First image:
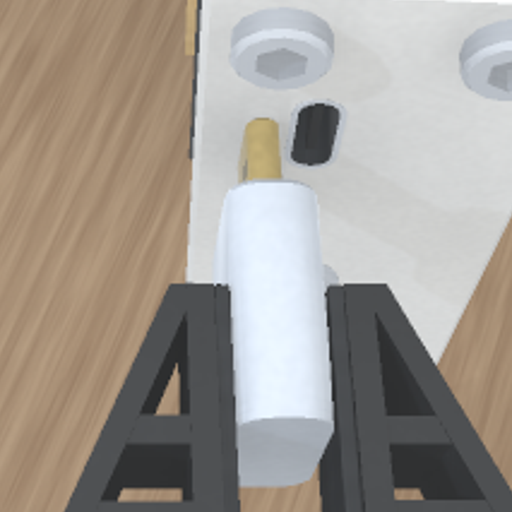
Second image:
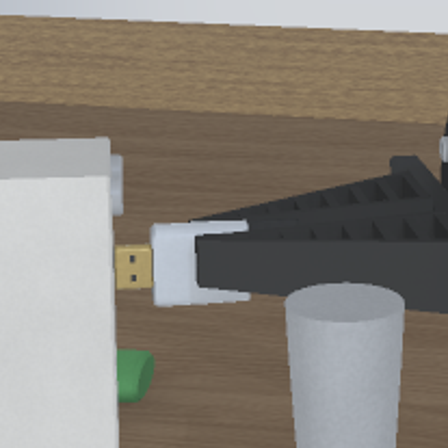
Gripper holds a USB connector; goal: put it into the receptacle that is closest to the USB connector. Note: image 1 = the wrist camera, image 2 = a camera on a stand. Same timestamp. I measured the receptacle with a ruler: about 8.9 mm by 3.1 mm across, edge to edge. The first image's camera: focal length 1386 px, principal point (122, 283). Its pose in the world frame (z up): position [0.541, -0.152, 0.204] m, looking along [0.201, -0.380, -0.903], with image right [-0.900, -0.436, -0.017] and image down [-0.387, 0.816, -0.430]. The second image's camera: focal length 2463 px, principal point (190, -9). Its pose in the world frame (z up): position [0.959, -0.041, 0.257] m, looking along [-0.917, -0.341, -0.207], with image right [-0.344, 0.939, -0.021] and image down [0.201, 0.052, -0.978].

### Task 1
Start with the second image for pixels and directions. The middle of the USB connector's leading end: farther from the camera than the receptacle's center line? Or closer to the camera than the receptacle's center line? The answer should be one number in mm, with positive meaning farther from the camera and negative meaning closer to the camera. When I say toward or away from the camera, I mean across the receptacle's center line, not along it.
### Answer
-4
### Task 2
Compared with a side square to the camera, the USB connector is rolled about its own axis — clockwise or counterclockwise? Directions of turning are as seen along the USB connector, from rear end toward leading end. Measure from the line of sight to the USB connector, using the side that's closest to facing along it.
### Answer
counterclockwise
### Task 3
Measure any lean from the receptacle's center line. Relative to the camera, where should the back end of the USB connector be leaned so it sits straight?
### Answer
Toward the camera
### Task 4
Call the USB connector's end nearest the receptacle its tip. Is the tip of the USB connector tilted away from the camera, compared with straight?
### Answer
No
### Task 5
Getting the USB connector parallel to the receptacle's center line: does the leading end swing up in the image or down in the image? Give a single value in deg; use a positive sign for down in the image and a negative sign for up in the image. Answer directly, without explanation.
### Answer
-2
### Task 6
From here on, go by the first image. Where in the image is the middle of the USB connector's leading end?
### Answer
(257, 145)
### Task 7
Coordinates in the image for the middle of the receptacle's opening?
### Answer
(315, 135)
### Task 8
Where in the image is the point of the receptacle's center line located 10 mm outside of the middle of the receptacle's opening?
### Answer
(313, 254)
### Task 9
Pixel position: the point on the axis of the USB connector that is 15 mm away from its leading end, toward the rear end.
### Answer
(267, 325)
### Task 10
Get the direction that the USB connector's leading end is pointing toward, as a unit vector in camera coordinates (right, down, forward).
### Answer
[-0.01, -0.90, 0.43]
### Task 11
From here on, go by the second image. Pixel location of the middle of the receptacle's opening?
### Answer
(112, 253)
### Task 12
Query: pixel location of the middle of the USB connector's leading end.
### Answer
(114, 267)
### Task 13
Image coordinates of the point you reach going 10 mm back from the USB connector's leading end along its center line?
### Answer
(168, 264)
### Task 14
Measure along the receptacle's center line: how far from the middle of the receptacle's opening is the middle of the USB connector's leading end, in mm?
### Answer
0 mm
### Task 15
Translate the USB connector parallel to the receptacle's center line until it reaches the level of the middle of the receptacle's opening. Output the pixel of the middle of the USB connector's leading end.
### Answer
(113, 267)
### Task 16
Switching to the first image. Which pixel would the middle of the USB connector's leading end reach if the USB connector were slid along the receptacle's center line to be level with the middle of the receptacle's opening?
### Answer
(257, 142)
